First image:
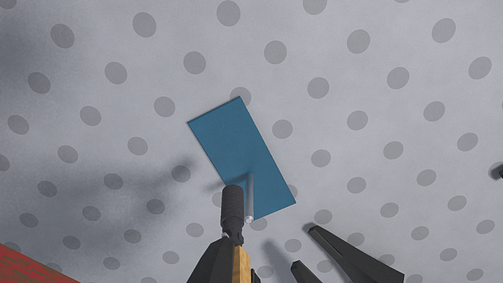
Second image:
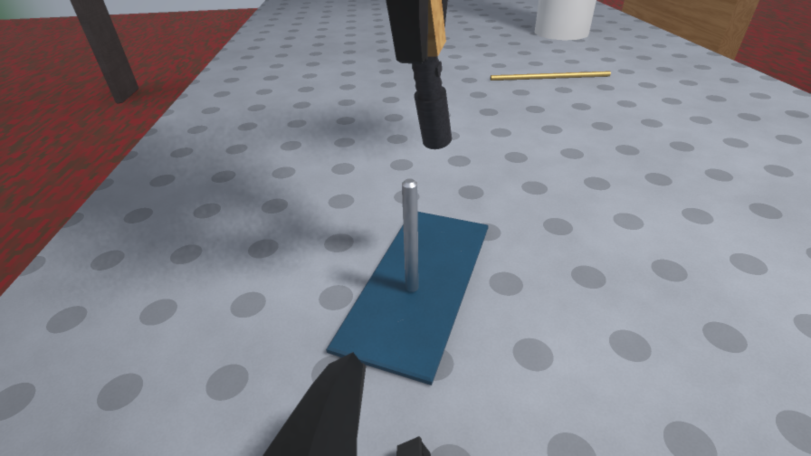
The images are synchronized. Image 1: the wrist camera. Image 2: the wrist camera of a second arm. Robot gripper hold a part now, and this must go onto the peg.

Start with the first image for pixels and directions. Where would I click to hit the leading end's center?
(232, 191)
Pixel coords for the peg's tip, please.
(248, 220)
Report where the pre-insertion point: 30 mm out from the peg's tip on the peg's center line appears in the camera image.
(248, 258)
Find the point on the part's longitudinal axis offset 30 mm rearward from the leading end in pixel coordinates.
(232, 238)
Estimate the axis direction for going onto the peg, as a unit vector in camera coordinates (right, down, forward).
[0.00, -0.38, 0.93]
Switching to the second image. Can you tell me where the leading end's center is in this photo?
(437, 140)
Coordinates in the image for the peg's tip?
(409, 180)
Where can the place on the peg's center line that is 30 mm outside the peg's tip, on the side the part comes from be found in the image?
(407, 101)
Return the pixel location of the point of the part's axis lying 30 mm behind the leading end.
(426, 72)
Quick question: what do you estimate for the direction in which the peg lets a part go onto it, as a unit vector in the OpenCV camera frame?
[0.03, 0.79, 0.61]
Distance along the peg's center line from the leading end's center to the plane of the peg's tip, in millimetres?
5.0 mm
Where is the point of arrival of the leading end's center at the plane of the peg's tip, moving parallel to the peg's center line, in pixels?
(437, 151)
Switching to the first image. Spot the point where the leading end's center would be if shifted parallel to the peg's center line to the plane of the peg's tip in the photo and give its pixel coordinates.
(233, 186)
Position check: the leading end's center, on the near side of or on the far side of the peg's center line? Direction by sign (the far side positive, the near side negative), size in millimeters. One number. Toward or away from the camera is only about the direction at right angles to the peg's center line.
-22.9
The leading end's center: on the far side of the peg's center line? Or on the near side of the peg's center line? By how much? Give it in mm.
near side, 22.9 mm
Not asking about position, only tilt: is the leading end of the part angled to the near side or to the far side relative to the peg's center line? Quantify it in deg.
near side, 14°
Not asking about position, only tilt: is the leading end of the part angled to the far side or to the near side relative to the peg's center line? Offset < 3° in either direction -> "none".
near side
